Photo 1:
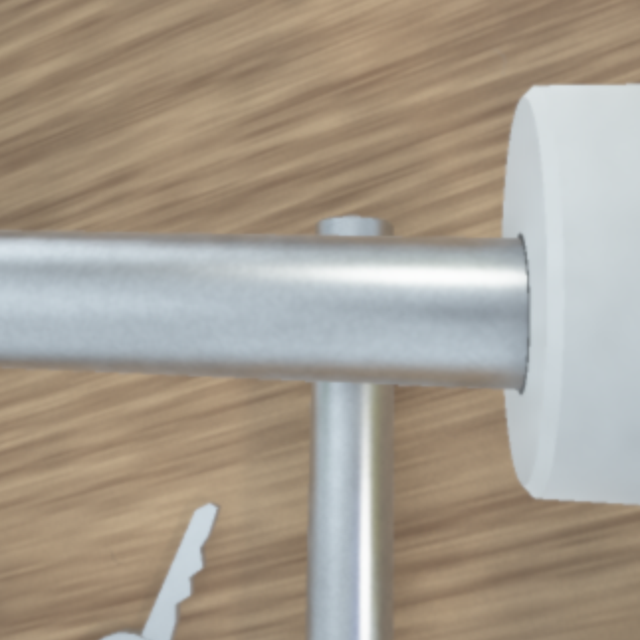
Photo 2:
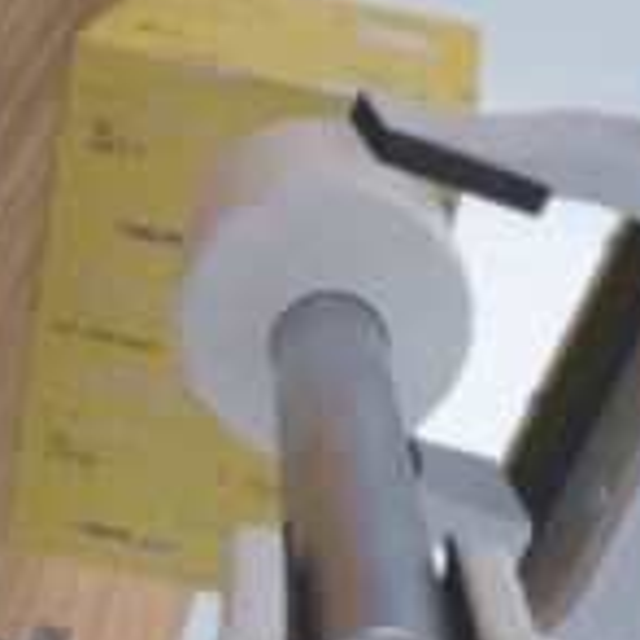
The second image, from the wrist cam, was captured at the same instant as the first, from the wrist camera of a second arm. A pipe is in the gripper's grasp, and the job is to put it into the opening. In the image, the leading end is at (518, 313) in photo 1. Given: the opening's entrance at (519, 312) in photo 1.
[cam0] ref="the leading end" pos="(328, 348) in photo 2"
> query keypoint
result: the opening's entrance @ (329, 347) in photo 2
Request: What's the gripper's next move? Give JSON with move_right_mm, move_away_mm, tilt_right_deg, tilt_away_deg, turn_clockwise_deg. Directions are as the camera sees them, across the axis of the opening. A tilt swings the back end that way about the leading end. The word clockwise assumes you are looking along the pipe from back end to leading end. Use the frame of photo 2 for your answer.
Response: {"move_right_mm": 0.1, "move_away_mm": 0.0, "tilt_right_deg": 0, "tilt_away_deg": 0, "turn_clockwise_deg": 0}
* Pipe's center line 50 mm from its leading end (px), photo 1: (109, 301)
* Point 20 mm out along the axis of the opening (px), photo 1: (348, 307)
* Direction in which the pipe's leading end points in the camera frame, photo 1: [0.99, 0.01, -0.12]
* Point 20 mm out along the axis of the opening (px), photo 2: (335, 398)
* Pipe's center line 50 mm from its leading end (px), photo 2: (349, 494)
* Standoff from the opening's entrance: 0 mm
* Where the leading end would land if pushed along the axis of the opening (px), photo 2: (328, 347)
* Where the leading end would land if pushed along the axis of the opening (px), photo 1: (519, 313)
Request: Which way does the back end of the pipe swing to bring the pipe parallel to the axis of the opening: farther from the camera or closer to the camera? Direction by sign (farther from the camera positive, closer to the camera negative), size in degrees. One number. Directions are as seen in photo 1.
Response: 0
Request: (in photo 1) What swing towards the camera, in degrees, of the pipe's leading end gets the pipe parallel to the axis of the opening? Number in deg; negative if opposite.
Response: 0
